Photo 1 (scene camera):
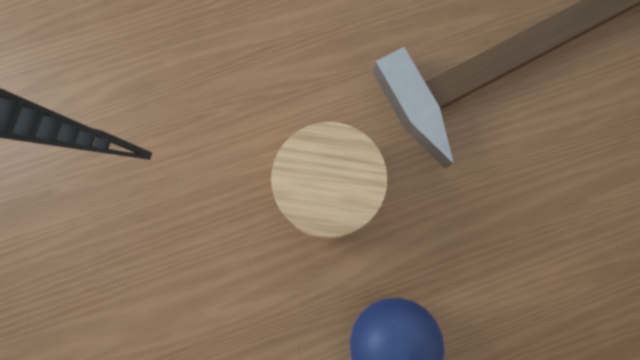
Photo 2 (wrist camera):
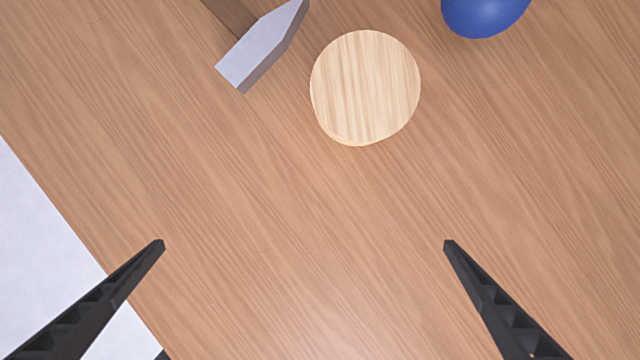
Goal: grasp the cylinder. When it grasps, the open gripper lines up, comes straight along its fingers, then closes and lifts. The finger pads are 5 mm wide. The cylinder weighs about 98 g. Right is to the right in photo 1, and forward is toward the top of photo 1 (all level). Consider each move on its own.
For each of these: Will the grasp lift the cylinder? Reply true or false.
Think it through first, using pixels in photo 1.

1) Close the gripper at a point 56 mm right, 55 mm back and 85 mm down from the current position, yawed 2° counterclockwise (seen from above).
Open fingertips: [295, 275] and [339, 105]
Their height above the table: 35 mm
Way in: clear.
The fingers overlap it by 17 mm from their tips.
Width at the pads: 64 mm
Once gripped, the pads press on it about 5° from head-on.
Weight: about 98 g
Center of mass: [328, 184]
The pads can hold that.
Answer: true

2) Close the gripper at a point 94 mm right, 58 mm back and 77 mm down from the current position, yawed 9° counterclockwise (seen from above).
Open fingertips: [374, 284] and [393, 104]
Their height above the table: 44 mm
Way in: clear.
The fingers overlap it by 7 mm from their tips.
They meet a corner or a slope.
That's too steep for friction to hold.
Answer: false

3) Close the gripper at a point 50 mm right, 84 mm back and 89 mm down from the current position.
Open fingertips: [281, 325] and [331, 154]
Their height above the table: 31 mm
Way in: a finger hits the cylinder at [318, 139].
Answer: false
